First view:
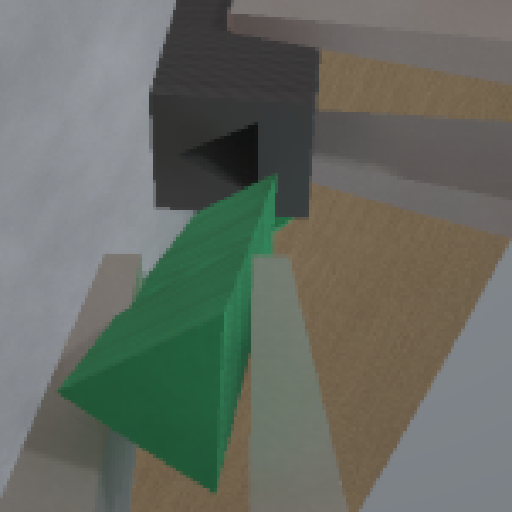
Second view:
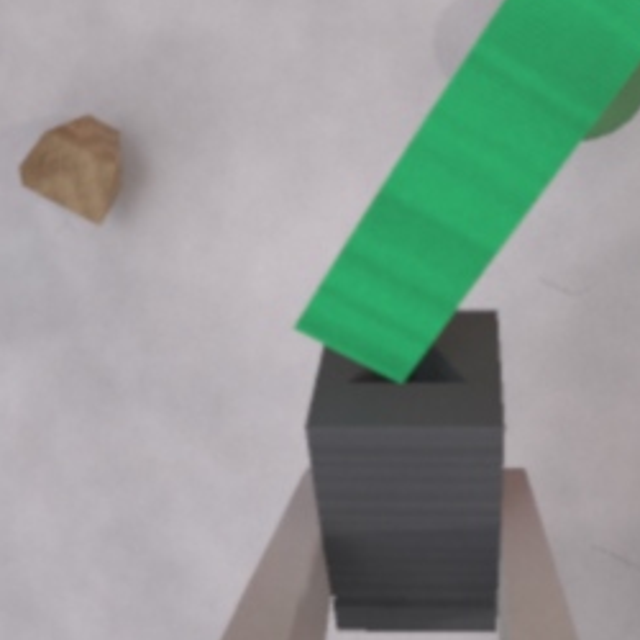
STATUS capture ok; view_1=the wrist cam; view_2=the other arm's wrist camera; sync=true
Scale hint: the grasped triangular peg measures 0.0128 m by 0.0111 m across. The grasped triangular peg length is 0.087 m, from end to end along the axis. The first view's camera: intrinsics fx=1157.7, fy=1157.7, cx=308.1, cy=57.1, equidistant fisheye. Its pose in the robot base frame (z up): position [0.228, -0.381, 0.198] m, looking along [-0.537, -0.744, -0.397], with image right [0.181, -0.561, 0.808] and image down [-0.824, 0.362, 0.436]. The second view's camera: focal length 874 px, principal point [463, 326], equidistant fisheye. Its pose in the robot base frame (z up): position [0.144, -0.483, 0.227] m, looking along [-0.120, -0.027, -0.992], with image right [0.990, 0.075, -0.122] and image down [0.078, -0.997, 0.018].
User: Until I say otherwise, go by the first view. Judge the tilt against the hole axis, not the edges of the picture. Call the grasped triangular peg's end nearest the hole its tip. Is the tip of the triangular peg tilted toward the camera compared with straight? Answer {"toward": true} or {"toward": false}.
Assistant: {"toward": false}
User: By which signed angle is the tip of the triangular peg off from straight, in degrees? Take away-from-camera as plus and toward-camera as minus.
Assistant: +32°
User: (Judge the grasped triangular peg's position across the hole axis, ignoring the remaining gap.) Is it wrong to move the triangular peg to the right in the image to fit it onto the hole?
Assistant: Yes
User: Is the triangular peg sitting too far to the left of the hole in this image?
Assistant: No
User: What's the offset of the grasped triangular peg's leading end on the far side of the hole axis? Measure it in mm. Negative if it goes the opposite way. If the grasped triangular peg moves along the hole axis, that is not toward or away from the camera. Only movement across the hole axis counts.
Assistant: 5.4
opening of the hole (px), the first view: [230, 158]
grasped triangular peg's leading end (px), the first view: [247, 216]
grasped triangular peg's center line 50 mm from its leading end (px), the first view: [214, 289]
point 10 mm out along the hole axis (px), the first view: [222, 203]
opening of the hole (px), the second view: [409, 362]
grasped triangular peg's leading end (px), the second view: [351, 336]
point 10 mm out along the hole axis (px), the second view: [406, 284]
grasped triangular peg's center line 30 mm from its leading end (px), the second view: [509, 104]
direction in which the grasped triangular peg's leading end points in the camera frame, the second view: [-0.53, 0.70, 0.47]
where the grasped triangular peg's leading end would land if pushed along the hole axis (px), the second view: [355, 378]
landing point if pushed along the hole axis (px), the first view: [251, 191]
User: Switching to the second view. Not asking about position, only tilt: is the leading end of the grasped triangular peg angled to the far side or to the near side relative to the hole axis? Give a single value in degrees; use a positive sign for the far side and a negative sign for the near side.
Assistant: 5
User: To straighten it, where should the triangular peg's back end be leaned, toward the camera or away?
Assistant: It should be leaned away from the camera.
